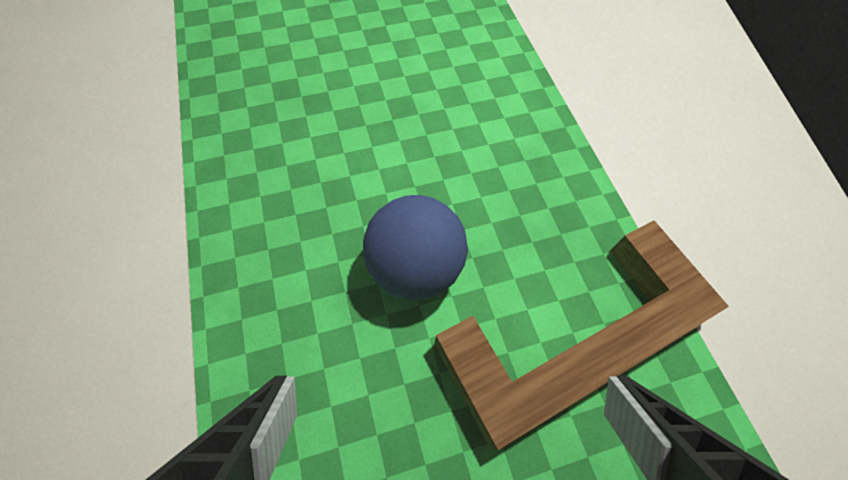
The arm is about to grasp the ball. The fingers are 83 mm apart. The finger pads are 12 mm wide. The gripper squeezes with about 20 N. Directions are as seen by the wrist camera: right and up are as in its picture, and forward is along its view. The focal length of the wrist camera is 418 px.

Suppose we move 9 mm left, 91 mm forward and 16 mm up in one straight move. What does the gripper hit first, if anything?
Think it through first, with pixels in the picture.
Path of the gripper's tip: [452, 395] to [420, 292]
Height above the table: 111 mm to 35 mm
Nothing is in the way.
Answer: Nothing
